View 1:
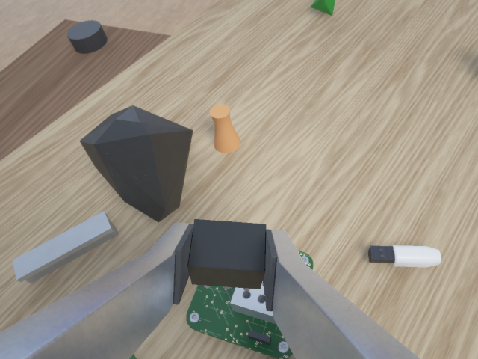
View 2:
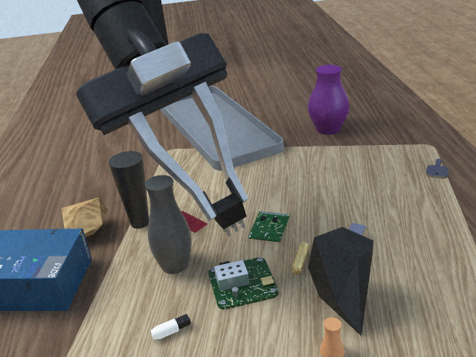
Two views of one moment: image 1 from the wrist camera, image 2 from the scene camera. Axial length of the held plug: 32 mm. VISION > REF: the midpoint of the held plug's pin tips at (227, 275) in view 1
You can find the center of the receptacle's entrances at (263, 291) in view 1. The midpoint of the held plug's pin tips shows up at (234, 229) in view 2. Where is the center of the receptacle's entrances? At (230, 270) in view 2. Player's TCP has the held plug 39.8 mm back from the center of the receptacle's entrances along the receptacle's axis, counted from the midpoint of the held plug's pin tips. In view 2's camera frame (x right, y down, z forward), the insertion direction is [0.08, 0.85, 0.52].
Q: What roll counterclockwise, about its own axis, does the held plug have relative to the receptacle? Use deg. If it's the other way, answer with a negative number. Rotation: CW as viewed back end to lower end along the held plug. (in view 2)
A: 15

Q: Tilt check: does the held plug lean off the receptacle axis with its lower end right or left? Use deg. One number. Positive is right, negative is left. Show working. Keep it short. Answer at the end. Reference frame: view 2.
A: Lower end at (234, 229)
30 mm back along its center line: (226, 204)
If it were straight, that would be at (231, 202)
The difference has a component of 5.3 px left
At about 1.1 px/mm, that's 5.3 / 1.1 = 4.8 mm
Its back end leans asin(4.8 / 30) = 9° that way, so its lower end points right
Answer: 9

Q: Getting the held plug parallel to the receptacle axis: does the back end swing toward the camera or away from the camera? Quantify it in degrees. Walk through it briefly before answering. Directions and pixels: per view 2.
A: Lower end at (234, 229)
30 mm back along its center line: (226, 204)
If it were straight, that would be at (231, 202)
The difference has a component of 0.8 px toward the camera
At about 0.62 px/mm, that's 0.8 / 0.62 = 1.3 mm
Its back end leans asin(1.3 / 30) = 2° that way, so its lower end points away from the camera
Answer: 2° away

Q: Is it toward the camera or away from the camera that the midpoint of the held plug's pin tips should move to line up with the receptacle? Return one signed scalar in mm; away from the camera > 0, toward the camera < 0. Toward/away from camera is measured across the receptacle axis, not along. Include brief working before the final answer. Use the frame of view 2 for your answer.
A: View 2: lower end at (234, 229), receptacle at (230, 270)
View 1: lower end at (227, 275), receptacle at (263, 291)
Let g be the gap along the axis, d the offset away from view 2's camera, and s the offset to the right in view 2
s ≈ 7.8 mm
In view 2 it looks 37.4 mm out along the axis: 0.75 g + 0.66 d - 0.01 s = 37.4
In view 1 it looks 8.7 mm out along the axis: 0.32 g - 0.75 d + 0.57 s = 8.7
Solving: g = 40.0 mm, d = 11.4 mm
Answer: -11.4
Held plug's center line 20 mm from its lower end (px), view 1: (228, 257)
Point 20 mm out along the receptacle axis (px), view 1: (260, 276)
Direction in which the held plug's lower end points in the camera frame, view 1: [-0.03, 0.56, 0.83]
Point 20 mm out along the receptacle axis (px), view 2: (229, 254)
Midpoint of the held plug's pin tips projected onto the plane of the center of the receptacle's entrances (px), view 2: (237, 261)
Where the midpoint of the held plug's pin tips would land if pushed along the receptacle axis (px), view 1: (240, 305)

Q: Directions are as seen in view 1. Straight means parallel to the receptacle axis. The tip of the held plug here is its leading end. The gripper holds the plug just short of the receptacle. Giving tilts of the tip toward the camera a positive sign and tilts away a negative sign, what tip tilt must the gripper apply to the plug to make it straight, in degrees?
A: +5°

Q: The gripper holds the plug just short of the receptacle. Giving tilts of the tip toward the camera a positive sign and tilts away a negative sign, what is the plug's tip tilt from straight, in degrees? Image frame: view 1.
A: -5°
